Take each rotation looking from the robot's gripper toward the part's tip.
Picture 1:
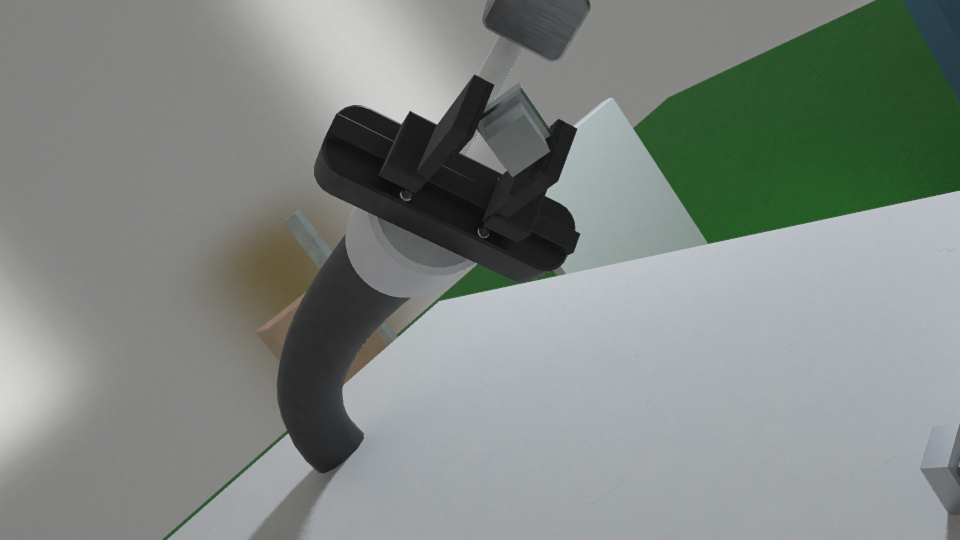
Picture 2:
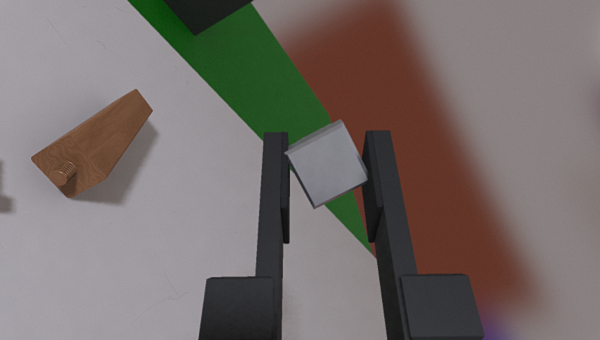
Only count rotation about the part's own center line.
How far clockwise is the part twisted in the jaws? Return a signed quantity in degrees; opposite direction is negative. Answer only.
-27
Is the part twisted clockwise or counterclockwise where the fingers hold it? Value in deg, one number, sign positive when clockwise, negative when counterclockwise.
-27
